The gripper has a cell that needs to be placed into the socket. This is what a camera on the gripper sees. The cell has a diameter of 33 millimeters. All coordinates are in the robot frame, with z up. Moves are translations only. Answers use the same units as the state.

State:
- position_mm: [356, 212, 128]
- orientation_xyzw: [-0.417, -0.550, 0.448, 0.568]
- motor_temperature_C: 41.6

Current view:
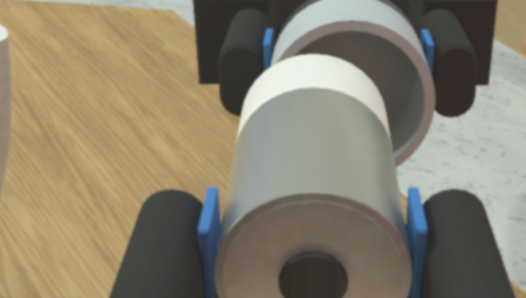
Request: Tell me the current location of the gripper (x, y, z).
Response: [356, 212, 128]
